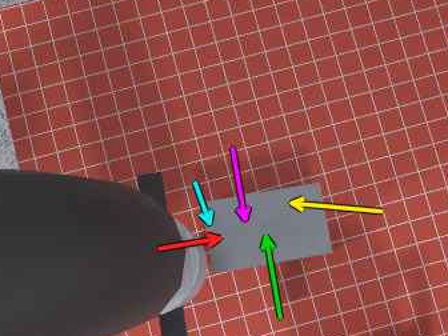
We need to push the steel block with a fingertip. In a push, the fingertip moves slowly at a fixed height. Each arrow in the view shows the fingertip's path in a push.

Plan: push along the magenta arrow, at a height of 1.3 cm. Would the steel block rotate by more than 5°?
Yes.
